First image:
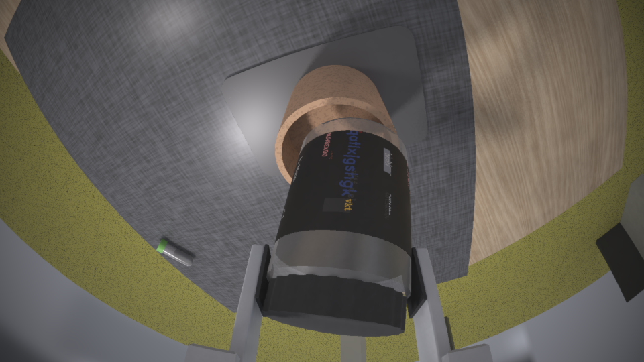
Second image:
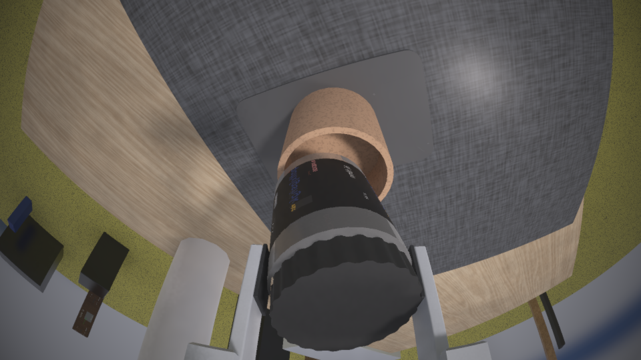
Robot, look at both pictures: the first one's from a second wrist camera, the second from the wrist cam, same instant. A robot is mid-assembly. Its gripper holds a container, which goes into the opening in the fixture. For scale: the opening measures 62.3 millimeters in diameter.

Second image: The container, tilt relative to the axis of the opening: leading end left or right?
Left

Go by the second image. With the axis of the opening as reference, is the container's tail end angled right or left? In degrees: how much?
Right, 8 deg

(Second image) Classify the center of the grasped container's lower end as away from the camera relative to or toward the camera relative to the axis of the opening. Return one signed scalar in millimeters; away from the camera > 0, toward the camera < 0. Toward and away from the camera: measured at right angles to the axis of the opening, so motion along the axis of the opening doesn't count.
5

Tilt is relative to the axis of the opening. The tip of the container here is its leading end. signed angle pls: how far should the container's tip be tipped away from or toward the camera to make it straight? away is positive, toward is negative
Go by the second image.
-13°

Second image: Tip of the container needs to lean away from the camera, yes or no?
No
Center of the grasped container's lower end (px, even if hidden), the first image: x=354, y=156
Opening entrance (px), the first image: x=337, y=156
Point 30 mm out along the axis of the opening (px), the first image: x=339, y=192
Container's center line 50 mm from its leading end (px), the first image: x=343, y=245
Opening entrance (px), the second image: x=335, y=179
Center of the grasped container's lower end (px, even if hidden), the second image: x=321, y=195
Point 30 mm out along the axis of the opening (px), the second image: x=336, y=215
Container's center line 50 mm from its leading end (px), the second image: x=334, y=252
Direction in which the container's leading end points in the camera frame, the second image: [-0.10, -0.43, 0.90]
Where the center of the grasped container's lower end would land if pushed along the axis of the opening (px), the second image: x=322, y=186
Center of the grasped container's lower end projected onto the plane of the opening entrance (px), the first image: x=352, y=148
